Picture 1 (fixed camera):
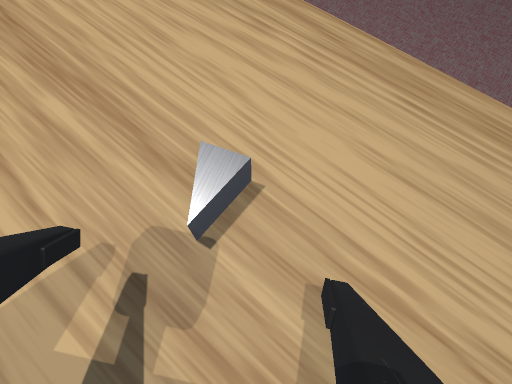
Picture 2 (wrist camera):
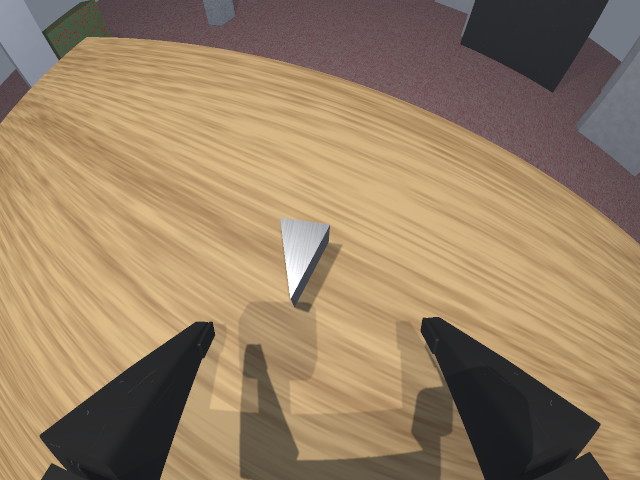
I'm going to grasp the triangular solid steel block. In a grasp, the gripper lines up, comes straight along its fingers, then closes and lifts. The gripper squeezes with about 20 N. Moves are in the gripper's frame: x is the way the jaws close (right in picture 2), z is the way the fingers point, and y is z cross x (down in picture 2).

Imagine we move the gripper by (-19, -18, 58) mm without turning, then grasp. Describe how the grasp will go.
It's held firmly, and lifts cleanly.

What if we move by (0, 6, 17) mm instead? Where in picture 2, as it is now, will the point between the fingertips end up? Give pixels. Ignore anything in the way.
(317, 321)

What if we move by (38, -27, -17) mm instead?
(410, 293)

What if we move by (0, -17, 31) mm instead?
(316, 272)

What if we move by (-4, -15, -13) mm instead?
(308, 317)

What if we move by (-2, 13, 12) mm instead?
(314, 336)

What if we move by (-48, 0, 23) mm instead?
(233, 306)

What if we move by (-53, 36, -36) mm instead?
(208, 428)
